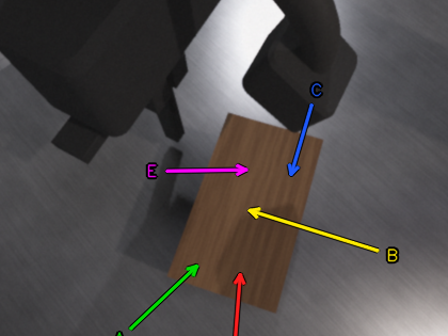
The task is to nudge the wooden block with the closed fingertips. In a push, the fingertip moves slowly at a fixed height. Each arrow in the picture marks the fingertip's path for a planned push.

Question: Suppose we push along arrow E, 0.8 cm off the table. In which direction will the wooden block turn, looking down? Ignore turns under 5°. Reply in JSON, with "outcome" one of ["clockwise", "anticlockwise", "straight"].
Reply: {"outcome": "clockwise"}

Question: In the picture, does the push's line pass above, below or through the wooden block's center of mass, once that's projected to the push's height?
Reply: Above it

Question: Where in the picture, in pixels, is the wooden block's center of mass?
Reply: (247, 214)

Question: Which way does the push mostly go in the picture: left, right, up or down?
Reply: right

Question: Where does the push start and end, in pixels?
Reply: From (167, 171) to (245, 169)
